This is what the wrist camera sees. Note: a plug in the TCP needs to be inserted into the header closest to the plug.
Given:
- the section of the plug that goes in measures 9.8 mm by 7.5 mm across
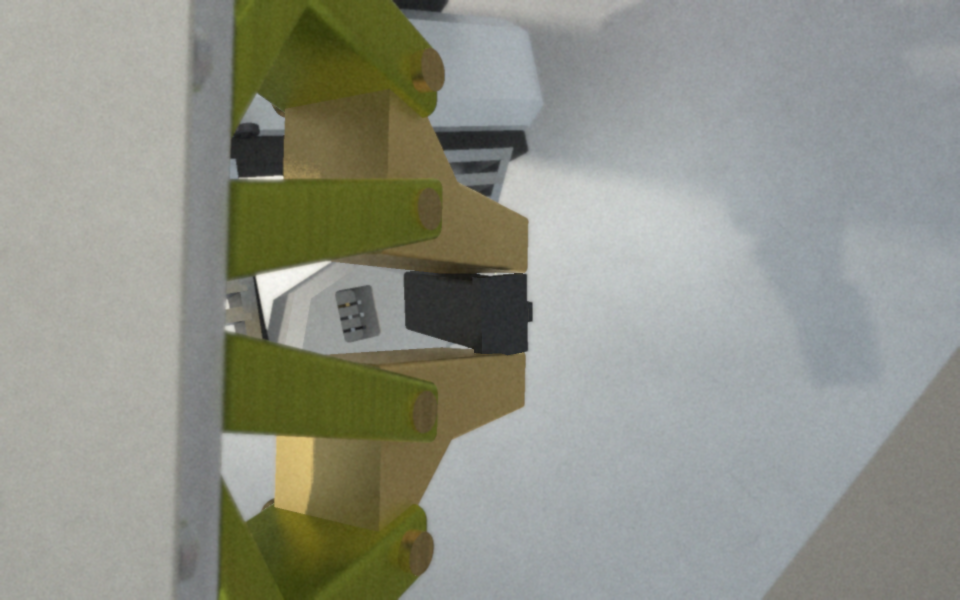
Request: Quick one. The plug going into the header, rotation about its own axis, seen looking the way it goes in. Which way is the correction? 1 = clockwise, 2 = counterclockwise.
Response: 2

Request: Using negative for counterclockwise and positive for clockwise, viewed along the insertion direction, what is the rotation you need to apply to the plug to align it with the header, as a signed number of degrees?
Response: -5°

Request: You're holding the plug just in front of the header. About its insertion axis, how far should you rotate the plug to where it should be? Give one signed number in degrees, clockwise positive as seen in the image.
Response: -5°

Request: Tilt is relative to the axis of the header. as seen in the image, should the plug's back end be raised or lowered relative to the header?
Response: it should be raised.

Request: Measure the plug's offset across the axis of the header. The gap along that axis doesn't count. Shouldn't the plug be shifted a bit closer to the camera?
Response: Yes

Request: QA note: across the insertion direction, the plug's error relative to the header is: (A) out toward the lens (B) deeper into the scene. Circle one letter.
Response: B

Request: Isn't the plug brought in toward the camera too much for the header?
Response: No

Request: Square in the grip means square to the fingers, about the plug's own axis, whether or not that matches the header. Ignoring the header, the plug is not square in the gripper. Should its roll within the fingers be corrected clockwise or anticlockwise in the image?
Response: Clockwise

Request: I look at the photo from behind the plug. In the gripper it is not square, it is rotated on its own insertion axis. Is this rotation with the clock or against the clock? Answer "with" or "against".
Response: against

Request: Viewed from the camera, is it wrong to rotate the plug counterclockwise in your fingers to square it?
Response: Yes
